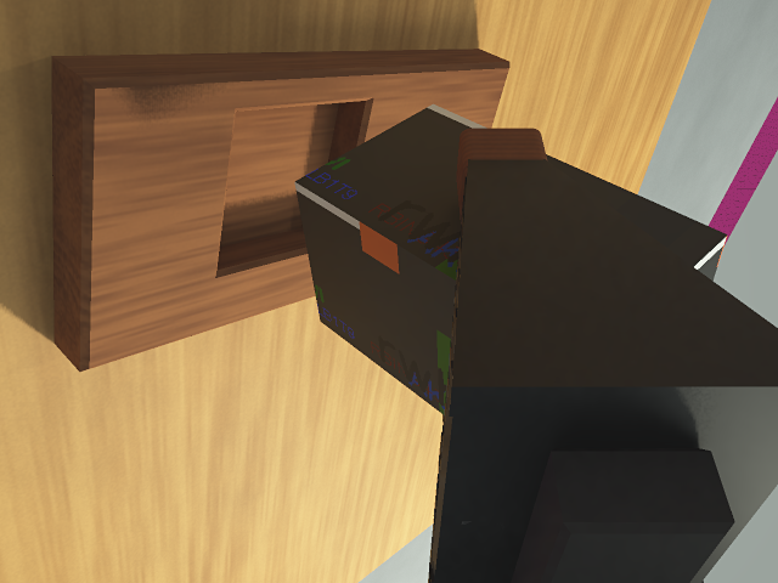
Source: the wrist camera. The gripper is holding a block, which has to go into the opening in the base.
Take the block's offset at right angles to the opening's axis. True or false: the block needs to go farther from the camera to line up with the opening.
True

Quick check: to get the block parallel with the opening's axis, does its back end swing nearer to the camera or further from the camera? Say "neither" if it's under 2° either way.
Further

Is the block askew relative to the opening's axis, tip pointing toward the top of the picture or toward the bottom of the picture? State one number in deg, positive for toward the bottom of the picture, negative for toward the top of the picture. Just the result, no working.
1

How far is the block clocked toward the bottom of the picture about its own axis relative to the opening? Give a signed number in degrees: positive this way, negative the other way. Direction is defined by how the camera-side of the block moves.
20

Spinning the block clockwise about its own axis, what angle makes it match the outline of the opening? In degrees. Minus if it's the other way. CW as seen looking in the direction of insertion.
20
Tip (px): x=374, y=215
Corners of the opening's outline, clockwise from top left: x=239, y=113, x=369, y=102, x=340, y=241, x=219, y=272
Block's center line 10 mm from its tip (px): x=412, y=237
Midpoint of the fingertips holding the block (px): x=483, y=261
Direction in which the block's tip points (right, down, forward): [-0.69, -0.46, 0.56]
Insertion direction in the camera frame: [-0.70, -0.49, 0.52]
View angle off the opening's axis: 48°
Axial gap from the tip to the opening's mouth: 24 mm
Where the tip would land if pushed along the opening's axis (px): x=291, y=162
